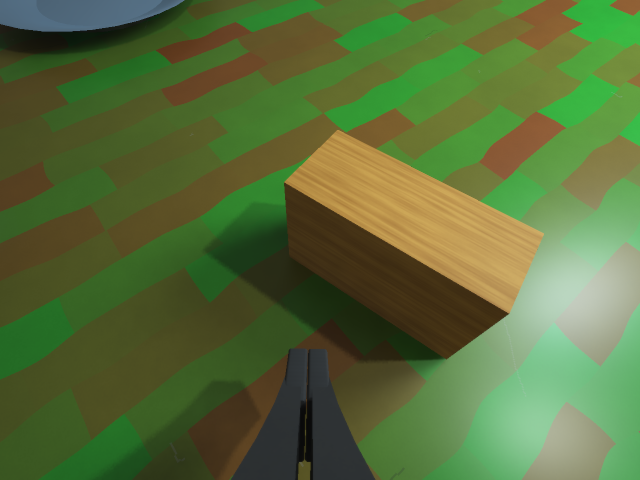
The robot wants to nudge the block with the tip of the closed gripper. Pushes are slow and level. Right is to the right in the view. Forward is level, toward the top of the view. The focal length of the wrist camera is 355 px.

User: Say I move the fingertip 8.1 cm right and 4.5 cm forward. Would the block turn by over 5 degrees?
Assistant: Yes.

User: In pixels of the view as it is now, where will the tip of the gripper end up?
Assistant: (502, 263)

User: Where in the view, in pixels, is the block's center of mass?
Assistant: (393, 247)

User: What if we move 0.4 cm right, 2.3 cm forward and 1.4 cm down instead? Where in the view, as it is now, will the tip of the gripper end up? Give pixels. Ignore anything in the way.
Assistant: (317, 324)

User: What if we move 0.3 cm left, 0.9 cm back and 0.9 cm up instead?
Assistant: (296, 399)

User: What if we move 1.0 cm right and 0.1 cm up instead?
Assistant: (336, 374)

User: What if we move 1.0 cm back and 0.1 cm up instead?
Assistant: (306, 405)

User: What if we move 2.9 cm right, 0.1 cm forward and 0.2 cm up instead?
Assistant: (390, 369)

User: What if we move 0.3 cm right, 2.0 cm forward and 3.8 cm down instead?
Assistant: (314, 346)

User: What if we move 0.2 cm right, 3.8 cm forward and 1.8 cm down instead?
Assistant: (312, 292)
